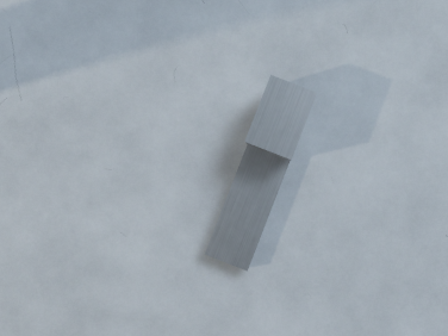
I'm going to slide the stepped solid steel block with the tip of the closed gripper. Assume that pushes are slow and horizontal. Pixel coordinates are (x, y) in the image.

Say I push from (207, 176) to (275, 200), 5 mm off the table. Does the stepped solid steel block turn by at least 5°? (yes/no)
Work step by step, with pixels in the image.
In the image, it goes mostly right.
The center of mass is at (269, 150).
The push's line passes below the center of mass.
Pushing right, below the center of mass, turns it counterclockwise.
Answer: yes
